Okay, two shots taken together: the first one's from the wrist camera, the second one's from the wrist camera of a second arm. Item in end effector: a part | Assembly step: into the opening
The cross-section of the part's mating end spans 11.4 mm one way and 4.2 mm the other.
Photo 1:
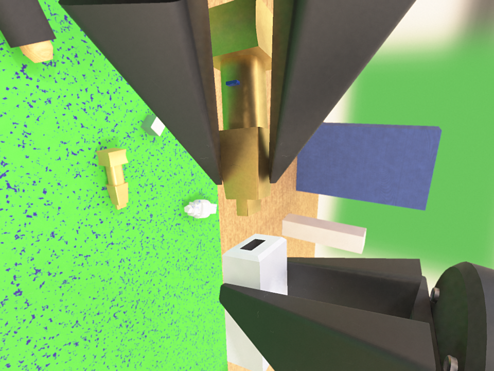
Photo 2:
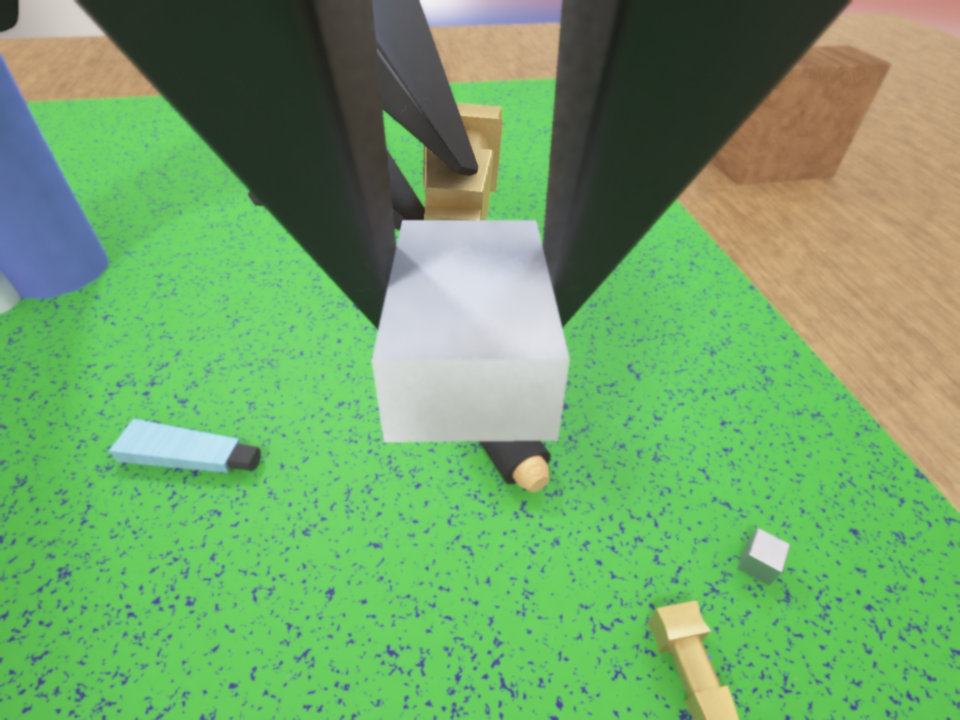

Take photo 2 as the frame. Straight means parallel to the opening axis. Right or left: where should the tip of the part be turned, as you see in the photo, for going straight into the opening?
right
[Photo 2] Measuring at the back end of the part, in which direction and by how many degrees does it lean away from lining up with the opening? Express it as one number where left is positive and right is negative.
-2°
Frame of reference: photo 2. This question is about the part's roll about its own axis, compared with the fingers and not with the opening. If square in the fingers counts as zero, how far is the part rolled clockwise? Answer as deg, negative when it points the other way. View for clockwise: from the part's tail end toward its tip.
25
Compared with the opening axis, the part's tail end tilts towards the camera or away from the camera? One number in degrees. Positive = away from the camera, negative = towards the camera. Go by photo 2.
1
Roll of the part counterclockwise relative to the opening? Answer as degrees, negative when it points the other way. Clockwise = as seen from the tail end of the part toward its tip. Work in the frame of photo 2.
4
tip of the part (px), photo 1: (249, 213)
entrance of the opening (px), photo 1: (253, 244)
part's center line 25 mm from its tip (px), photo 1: (246, 140)
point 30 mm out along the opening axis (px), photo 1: (250, 160)
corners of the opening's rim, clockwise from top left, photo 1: (239, 248), (255, 238), (266, 240), (251, 250)
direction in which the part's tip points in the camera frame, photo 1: [0.04, 1.00, 0.08]
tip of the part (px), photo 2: (451, 227)
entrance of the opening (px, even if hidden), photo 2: (462, 256)
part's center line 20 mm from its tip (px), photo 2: (456, 192)
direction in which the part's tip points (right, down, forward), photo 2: [-0.01, 0.60, -0.80]
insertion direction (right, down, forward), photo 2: [0.02, 0.63, -0.78]
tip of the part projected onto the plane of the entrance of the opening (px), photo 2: (450, 255)
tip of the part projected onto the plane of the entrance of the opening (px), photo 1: (250, 246)
